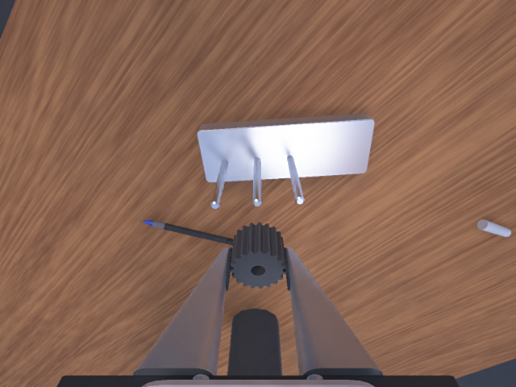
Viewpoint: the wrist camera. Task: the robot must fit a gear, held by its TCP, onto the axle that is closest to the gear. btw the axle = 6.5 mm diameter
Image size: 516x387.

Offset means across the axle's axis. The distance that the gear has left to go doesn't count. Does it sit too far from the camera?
No.
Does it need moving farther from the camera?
Yes.
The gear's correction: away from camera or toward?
Away from the camera.
